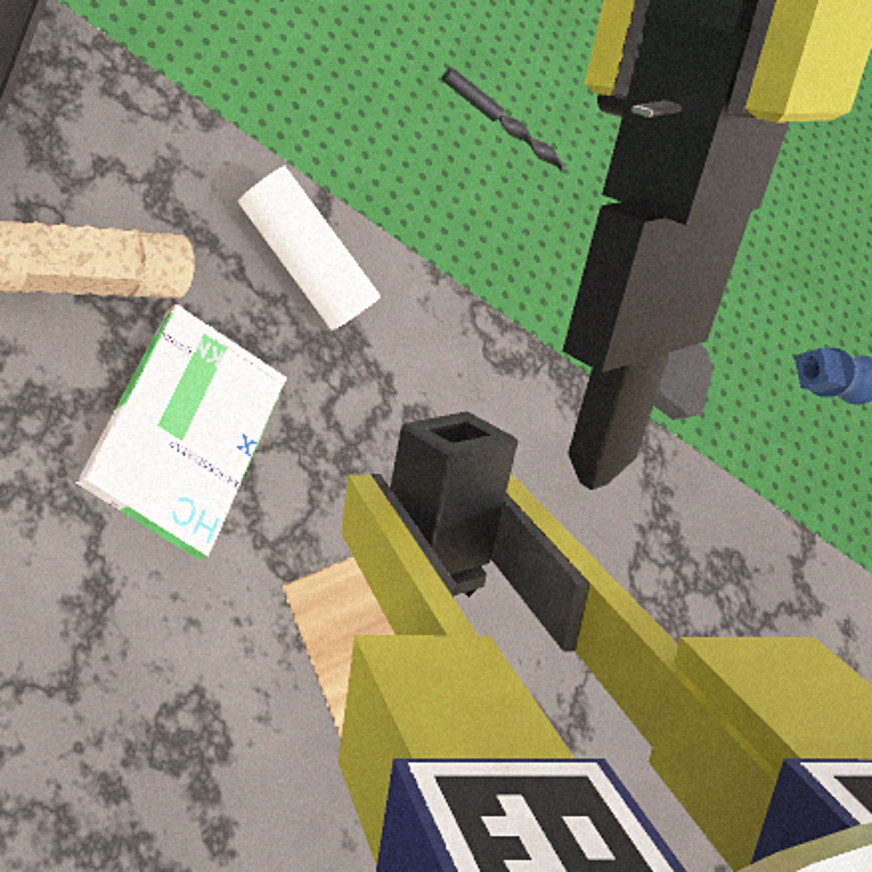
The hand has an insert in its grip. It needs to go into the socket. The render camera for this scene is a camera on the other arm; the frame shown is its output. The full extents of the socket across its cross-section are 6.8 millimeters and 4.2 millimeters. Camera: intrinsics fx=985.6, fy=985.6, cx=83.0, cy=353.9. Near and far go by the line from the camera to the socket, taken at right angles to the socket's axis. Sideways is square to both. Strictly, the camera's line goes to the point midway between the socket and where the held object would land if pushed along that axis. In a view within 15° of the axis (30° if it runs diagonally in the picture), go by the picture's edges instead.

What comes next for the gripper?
Tilt the insert's rear end 7 degrees further from the camera, pivoting on its tip. Shift the insert 15.4 mm to the left and 9.8 mm further from the camera. Then slide it straight in.
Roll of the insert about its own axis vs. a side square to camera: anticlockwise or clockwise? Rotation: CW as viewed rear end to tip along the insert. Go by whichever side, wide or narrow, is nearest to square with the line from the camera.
clockwise
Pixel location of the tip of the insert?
(593, 483)
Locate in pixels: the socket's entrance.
(459, 430)
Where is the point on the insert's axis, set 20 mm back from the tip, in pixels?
(642, 324)
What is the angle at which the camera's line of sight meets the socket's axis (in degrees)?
66
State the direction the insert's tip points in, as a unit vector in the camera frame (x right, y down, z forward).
[0.00, 0.88, 0.48]
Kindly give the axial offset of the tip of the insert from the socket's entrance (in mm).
1.7
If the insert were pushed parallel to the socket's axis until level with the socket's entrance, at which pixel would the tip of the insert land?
(590, 496)
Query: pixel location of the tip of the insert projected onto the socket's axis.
(462, 418)
